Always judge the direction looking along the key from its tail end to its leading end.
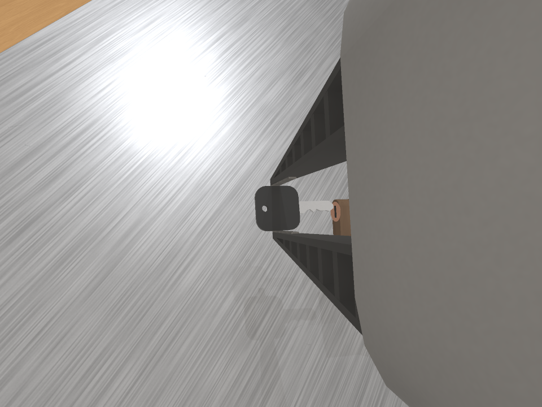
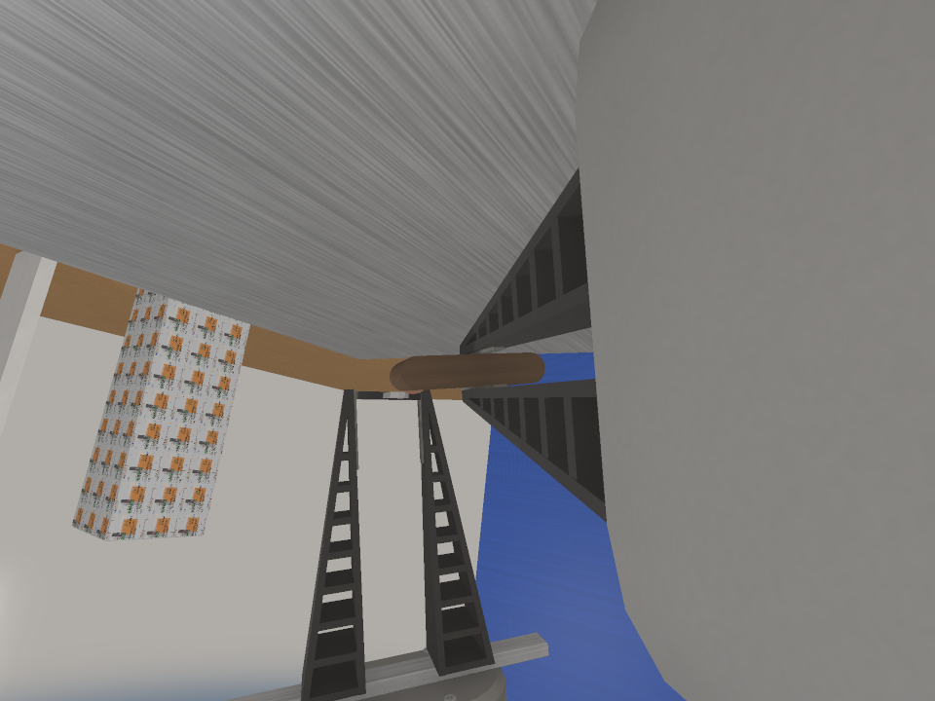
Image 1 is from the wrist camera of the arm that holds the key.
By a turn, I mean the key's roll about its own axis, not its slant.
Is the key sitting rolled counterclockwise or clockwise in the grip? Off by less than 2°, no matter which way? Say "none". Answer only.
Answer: counterclockwise
